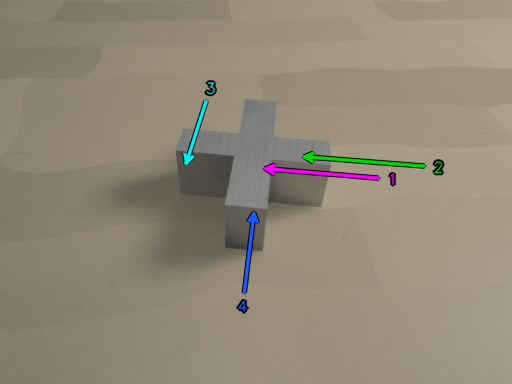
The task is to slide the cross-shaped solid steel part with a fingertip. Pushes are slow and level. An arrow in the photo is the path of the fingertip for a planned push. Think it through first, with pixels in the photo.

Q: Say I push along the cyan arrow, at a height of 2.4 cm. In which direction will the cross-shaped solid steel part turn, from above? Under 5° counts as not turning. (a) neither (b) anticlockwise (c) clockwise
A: Center of mass: (253, 168)
Path: (205, 101) to (186, 162)
Looking along the push, its line passes 3.3 cm right of the center of mass.
Pushing on the right turns it counterclockwise.
Answer: b
